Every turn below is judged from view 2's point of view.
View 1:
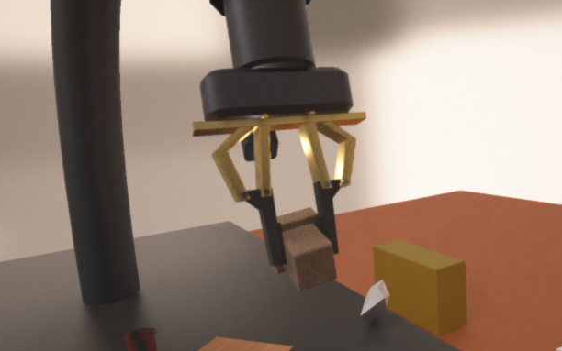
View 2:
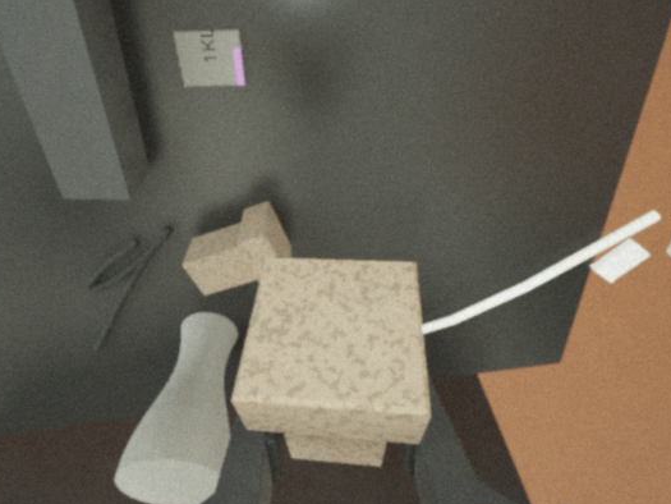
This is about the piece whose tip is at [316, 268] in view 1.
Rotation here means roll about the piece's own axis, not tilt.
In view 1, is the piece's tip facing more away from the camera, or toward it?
Toward
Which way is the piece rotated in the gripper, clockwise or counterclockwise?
Clockwise
